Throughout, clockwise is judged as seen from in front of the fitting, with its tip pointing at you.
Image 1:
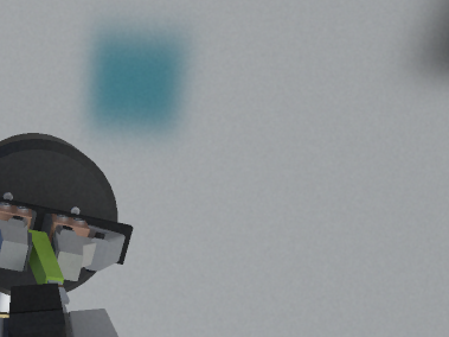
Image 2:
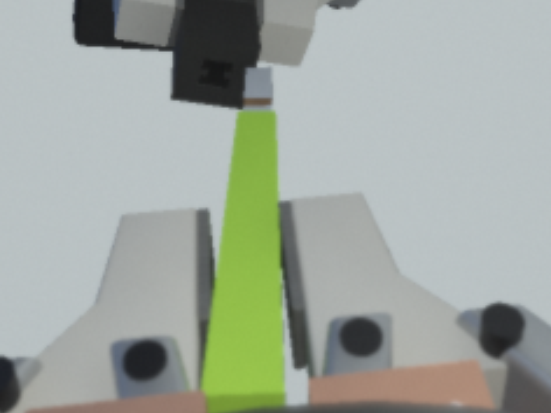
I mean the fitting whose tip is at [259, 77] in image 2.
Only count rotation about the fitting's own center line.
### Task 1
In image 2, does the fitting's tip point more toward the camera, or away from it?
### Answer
away
